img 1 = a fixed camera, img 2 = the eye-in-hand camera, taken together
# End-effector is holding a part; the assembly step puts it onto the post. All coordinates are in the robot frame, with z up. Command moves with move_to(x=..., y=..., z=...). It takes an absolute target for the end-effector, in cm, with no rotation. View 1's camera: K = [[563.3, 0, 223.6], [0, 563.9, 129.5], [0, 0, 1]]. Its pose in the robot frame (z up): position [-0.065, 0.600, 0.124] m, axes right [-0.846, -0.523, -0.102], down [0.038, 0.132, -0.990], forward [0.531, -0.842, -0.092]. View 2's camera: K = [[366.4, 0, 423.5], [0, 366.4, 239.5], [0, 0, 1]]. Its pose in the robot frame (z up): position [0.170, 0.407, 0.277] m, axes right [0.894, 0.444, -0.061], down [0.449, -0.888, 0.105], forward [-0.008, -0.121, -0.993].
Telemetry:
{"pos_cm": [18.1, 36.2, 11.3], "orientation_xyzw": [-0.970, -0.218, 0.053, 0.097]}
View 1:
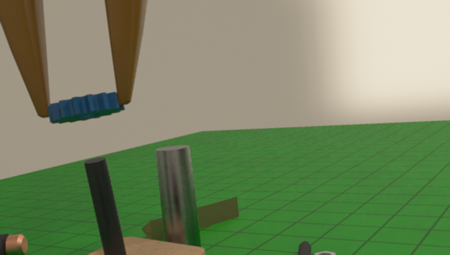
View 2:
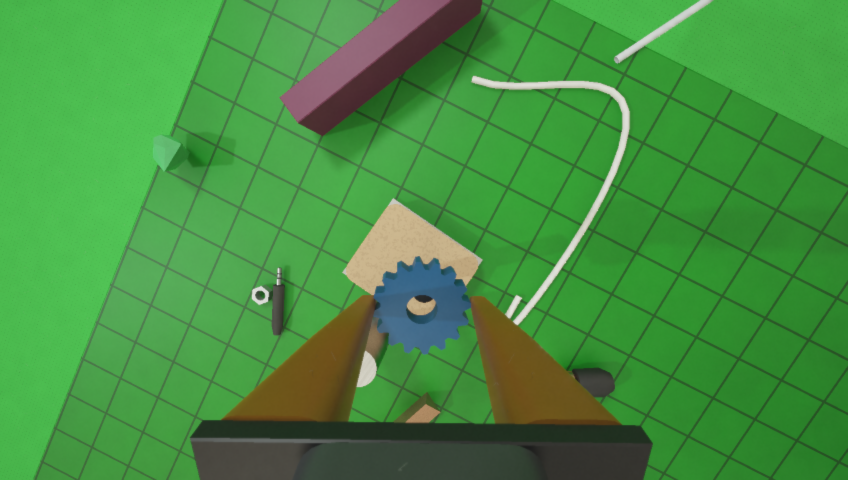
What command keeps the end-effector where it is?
move_to(x=18.1, y=36.2, z=11.3)

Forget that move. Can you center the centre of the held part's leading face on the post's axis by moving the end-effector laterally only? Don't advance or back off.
move_to(x=18.2, y=36.3, z=11.3)
